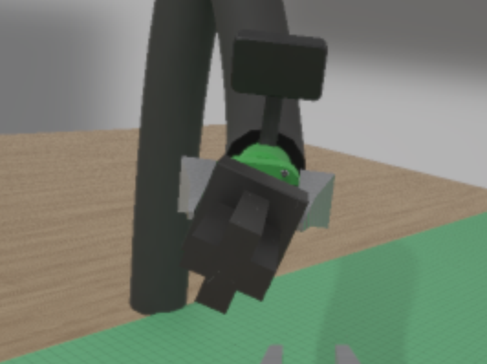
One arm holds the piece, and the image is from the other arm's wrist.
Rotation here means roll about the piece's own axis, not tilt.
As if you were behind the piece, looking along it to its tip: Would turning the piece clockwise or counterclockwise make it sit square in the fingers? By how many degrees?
clockwise, 18°

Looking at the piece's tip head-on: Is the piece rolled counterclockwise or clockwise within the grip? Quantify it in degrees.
clockwise, 18°
